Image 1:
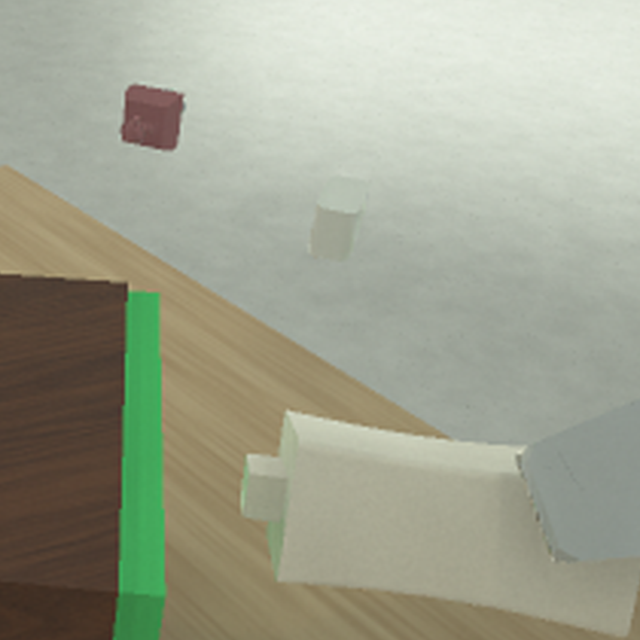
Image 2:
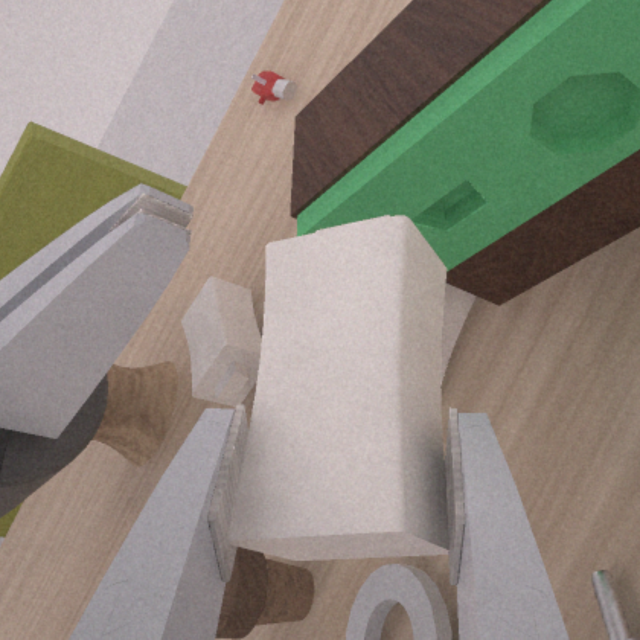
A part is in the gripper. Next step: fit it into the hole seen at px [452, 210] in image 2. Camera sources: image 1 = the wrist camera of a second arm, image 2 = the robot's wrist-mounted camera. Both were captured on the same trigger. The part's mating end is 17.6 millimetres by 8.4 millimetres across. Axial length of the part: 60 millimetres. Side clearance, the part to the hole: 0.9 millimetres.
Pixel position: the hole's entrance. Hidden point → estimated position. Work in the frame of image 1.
[150, 559]
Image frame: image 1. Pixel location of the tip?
[244, 485]
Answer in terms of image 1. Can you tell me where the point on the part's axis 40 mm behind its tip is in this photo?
[480, 520]
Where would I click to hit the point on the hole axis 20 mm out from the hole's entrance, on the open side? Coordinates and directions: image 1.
[253, 568]
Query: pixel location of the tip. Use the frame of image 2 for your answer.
[360, 232]
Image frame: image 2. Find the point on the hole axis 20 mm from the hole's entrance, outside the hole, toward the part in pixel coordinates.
[461, 280]
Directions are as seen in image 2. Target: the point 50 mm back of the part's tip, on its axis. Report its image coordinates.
[346, 482]
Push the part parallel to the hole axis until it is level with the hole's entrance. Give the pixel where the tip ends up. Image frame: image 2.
[358, 181]
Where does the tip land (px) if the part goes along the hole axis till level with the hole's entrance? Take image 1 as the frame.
[164, 478]
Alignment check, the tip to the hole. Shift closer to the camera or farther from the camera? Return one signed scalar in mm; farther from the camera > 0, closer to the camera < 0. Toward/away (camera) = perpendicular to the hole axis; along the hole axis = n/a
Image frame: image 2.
14.0
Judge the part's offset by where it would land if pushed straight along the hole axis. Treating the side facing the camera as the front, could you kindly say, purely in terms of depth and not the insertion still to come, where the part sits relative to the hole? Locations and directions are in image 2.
In front of it
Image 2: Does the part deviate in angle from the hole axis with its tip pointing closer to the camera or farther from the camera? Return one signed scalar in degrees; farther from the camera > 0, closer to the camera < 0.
-4
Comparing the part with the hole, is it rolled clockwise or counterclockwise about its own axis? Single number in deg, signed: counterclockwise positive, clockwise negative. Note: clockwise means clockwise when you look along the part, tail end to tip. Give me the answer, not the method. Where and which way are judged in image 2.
-26
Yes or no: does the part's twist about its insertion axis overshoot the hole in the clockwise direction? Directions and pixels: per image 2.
Yes
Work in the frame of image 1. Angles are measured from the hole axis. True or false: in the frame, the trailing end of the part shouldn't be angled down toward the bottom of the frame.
True
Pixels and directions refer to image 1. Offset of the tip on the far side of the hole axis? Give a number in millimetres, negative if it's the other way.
-20.3
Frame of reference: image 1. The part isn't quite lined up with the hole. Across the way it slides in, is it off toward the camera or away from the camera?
toward
